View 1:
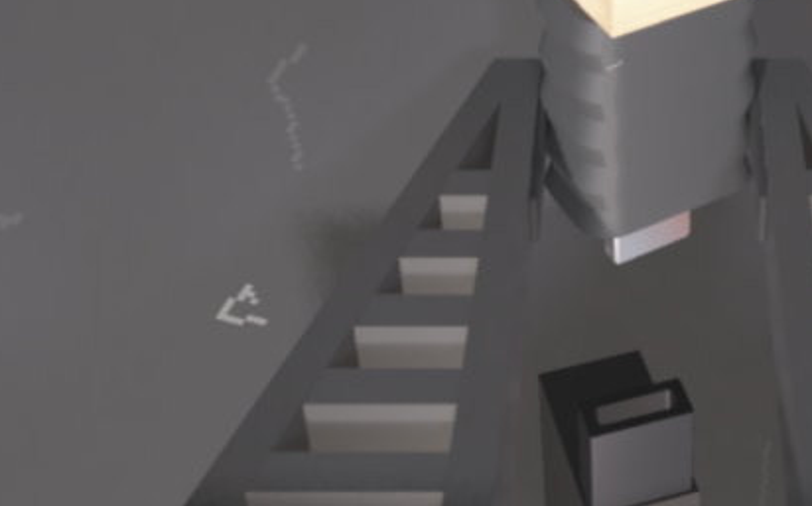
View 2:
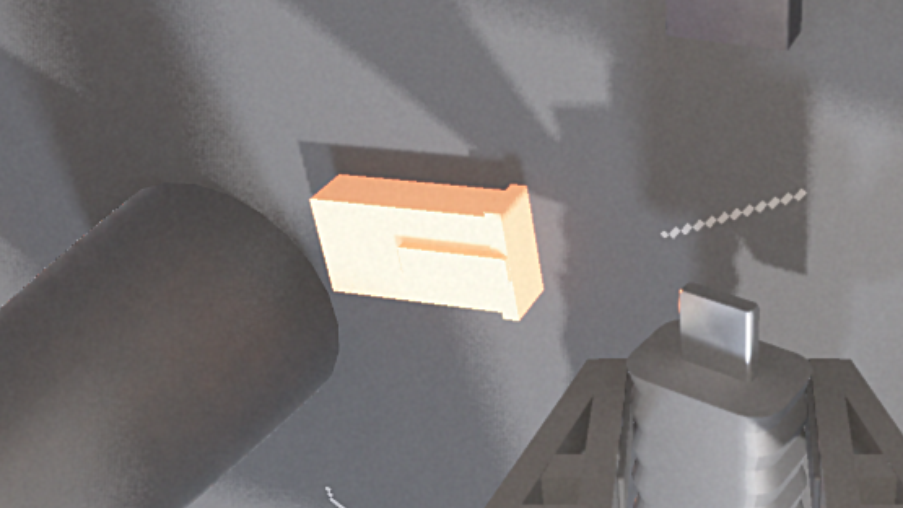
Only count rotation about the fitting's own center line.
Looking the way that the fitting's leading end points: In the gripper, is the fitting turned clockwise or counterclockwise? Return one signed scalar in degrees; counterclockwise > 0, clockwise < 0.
30

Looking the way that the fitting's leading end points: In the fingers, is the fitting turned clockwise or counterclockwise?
Counterclockwise

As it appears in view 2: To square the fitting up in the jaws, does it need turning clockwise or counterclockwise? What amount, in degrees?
Counterclockwise, 30°
